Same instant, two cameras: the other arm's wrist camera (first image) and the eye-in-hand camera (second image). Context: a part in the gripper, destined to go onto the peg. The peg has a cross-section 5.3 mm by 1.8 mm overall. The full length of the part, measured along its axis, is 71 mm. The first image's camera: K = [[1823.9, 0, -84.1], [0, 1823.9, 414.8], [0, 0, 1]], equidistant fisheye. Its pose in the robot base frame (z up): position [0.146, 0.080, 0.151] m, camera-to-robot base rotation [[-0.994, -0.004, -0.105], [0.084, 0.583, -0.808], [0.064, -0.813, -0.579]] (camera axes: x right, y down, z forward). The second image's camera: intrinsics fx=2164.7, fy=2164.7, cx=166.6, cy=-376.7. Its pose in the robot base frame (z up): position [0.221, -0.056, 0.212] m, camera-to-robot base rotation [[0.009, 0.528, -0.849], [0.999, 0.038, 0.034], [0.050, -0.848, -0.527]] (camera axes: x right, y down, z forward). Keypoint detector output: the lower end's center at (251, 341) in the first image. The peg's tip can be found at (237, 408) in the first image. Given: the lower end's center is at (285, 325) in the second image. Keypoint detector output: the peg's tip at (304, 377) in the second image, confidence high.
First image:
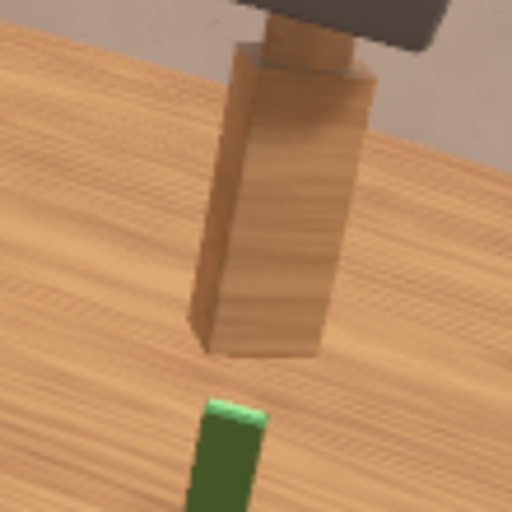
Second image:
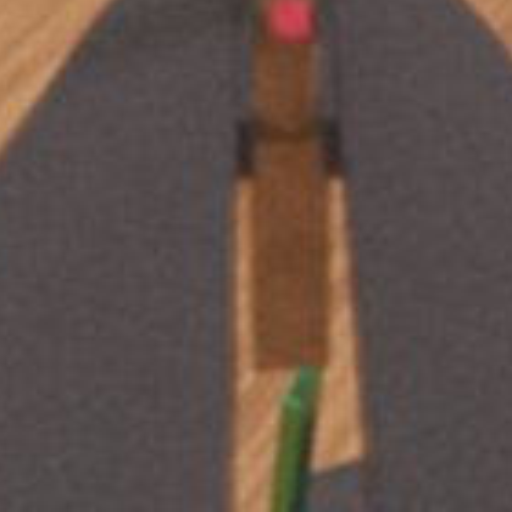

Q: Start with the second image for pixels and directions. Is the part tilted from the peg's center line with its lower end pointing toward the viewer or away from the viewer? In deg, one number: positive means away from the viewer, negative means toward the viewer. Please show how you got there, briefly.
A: If it were straight, the part would be seen about 41° from end-on
It's seen about 42° from end-on
Its top leans 42 - 41 = 1° away from the viewer, so its lower end points toward the viewer
Answer: -1

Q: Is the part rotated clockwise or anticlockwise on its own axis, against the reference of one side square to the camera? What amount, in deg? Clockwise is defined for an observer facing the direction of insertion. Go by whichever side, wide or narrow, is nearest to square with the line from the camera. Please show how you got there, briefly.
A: Across its lower end, its midline runs from (247, 327) to (324, 323)
Square to the camera, that would run from (247, 324) to (324, 325)
So it's rolled about 5° anticlockwise
Answer: 5° anticlockwise

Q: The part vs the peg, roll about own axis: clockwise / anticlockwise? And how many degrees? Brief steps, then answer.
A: Across its lower end, its midline runs from (247, 327) to (324, 323)
Matched to the peg, that would run from (250, 313) to (321, 337)
So it's rolled about 28° anticlockwise
Answer: 28° anticlockwise

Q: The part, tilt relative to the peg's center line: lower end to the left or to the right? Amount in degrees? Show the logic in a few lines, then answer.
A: Lower end at (285, 325)
30 mm back along its center line: (284, 36)
If it were straight, that would be at (318, 46)
The difference has a component of 35.3 px to the left
At about 13.75 px/mm, that's 35.3 / 13.75 = 2.6 mm
Its top leans asin(2.6 / 30) = 5° that way, so its lower end points to the right
Answer: 5° right
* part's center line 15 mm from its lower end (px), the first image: (285, 170)
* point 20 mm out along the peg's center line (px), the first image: (278, 192)
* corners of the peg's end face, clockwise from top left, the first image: (212, 398), (263, 412), (261, 418), (209, 404)
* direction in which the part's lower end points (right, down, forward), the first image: [-0.09, 0.86, 0.51]
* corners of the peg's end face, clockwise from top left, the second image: (308, 356), (319, 360), (299, 400), (288, 395)
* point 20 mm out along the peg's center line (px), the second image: (325, 203)
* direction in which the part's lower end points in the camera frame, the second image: [0.03, 0.87, 0.50]
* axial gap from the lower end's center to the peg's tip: 5.3 mm
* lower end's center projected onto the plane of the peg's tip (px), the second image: (280, 369)
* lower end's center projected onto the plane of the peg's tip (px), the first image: (240, 395)

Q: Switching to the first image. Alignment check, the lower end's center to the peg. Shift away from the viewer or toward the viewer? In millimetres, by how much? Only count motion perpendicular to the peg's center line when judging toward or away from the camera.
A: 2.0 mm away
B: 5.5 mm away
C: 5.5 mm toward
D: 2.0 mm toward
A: D

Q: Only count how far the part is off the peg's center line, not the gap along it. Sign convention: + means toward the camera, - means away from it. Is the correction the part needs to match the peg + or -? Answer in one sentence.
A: The correction is +.

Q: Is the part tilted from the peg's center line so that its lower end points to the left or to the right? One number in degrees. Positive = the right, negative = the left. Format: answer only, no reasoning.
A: 0

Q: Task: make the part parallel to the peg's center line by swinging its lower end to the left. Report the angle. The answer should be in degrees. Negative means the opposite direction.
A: 0
